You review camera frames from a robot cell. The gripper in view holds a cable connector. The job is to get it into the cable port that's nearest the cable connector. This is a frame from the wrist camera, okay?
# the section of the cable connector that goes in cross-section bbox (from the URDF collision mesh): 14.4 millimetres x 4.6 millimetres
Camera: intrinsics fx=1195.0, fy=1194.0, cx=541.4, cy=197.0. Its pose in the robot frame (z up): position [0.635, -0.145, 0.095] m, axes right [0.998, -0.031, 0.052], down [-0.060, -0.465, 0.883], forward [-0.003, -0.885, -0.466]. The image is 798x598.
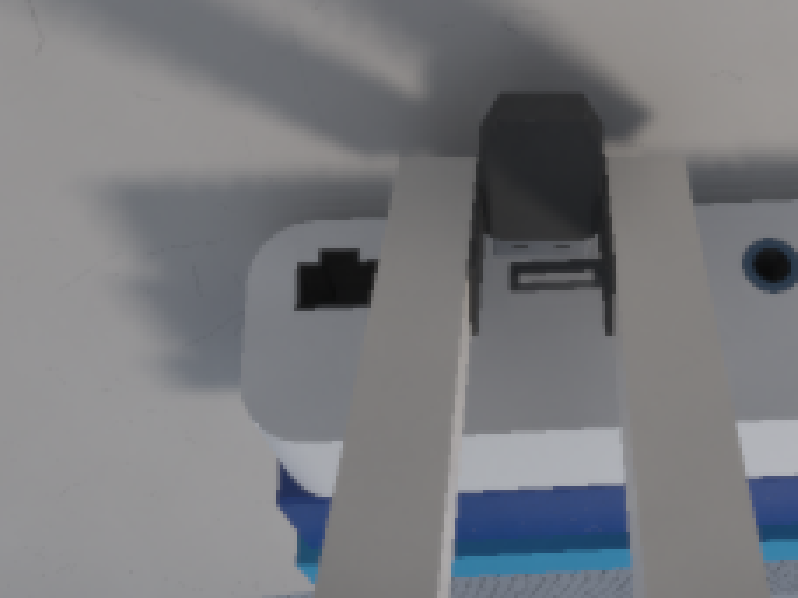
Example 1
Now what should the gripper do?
Swing the cable connector's back end 9° to the near side, pivoting on its tip. Roll it 3° counterclockwise, as seen from its back end. Move the cable connector 0.002 m right and 0.001 m to the near side. Then guide it straight in.
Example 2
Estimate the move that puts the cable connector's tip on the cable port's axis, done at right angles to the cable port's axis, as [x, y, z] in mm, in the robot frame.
[2.3, -0.1, 1.1]
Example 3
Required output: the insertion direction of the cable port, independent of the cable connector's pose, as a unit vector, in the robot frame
[-0.04, -1.00, 0.00]
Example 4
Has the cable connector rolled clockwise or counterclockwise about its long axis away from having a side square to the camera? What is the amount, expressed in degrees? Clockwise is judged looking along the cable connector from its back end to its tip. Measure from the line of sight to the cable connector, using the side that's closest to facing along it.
0°
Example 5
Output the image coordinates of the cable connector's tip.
(541, 245)
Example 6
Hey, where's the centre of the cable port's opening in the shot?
(556, 275)
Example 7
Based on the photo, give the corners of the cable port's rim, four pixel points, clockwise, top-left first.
(508, 262), (602, 258), (605, 288), (509, 292)
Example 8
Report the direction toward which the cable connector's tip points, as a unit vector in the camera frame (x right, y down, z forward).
[0.00, 0.60, 0.80]
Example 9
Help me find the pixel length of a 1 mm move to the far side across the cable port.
5.8
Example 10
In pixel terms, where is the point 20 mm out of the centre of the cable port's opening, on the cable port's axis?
(558, 217)
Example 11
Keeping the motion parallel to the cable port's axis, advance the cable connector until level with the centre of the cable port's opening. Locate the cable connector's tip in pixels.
(541, 269)
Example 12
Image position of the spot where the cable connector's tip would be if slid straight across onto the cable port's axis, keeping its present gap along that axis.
(557, 251)
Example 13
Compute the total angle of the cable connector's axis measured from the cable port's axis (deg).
9
